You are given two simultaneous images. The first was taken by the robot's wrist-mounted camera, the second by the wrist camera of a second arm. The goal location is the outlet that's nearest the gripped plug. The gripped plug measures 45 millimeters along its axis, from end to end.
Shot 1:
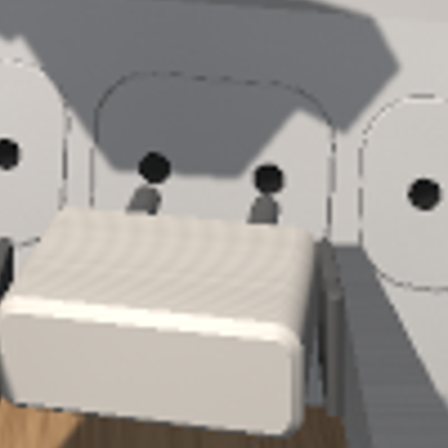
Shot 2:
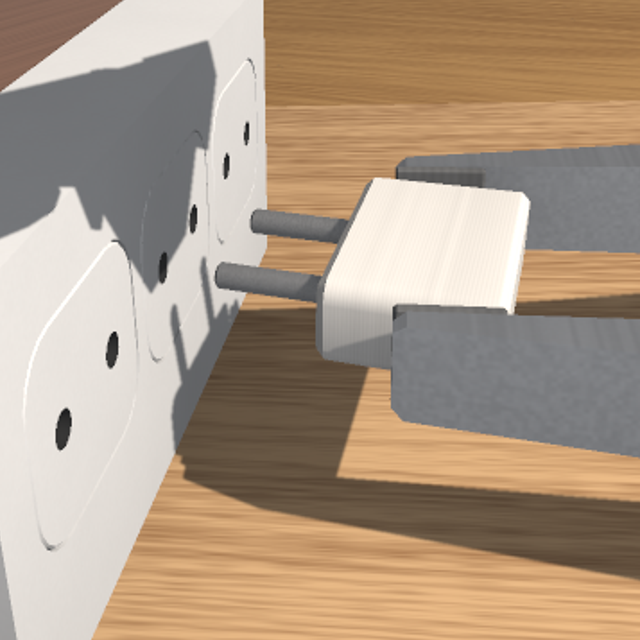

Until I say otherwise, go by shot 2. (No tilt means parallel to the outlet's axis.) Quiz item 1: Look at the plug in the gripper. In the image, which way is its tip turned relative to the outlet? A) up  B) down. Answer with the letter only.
A

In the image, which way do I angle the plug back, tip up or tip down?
Tip down
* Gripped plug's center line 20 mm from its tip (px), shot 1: (182, 267)
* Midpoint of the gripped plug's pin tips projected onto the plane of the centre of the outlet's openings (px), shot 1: (212, 173)
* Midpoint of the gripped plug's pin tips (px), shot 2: (236, 246)
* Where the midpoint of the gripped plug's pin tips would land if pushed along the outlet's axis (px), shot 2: (179, 242)

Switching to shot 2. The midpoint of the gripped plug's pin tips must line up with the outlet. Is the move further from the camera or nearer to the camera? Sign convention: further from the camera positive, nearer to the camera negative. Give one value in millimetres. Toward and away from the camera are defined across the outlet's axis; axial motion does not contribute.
-0.1
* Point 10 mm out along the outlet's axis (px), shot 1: (206, 201)
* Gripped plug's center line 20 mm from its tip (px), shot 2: (353, 262)
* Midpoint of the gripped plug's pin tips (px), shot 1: (206, 201)

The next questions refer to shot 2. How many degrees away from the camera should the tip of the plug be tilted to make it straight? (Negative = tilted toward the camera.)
-4°
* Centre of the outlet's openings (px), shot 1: (211, 173)
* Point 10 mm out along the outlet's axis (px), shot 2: (236, 247)
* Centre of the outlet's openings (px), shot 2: (179, 242)
